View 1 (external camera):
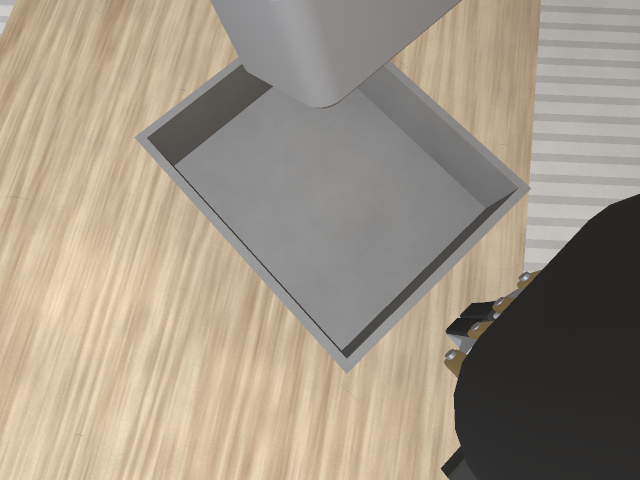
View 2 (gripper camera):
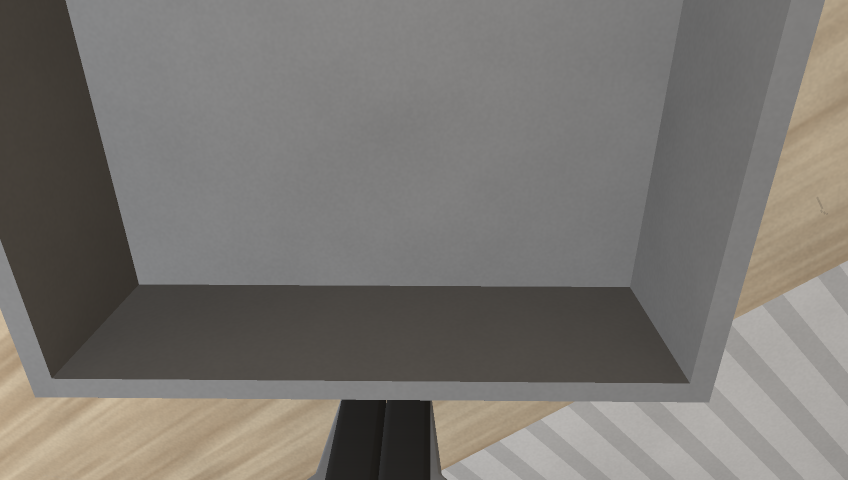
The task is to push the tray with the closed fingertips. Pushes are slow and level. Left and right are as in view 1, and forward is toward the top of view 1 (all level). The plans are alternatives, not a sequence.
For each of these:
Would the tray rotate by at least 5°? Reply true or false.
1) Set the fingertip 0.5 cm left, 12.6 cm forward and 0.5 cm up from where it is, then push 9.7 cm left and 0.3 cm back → true
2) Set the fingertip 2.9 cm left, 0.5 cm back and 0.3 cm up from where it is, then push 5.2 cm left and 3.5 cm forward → true
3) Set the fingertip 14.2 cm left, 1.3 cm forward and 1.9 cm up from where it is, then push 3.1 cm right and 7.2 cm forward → true
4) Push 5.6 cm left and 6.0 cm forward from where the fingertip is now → false
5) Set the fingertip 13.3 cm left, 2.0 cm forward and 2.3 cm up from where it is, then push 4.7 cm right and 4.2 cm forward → false
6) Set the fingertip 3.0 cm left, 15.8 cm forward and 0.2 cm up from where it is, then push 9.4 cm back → true
